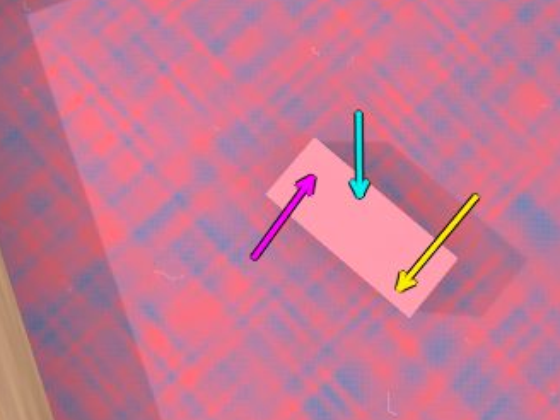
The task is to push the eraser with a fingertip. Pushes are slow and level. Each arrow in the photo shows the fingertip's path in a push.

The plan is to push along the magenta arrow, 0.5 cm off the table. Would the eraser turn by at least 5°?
Yes.
